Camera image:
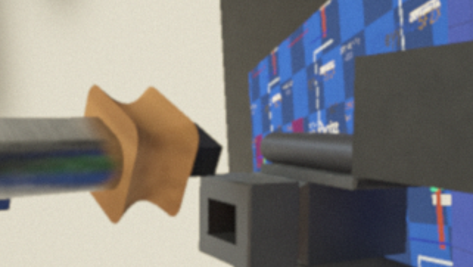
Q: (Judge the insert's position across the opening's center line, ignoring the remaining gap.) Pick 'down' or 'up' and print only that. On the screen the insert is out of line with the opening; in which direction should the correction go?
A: down

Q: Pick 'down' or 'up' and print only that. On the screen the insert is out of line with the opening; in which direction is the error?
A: up

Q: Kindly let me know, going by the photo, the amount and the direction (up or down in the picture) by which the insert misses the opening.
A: Up, 12.3 mm

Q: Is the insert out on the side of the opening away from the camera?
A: No

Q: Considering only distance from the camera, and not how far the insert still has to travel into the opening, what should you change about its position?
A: Move it farther from the camera

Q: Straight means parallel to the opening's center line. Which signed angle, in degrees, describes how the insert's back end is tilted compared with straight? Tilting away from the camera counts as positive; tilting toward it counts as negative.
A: -7°

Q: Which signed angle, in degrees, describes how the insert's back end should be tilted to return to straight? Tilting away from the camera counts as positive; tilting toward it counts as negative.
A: +7°

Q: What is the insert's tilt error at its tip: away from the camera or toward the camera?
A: The tip is off by 7° away from the camera.

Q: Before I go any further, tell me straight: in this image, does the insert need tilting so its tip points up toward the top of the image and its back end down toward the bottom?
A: No

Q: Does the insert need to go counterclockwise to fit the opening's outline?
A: Yes

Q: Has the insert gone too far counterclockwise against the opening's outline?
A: No
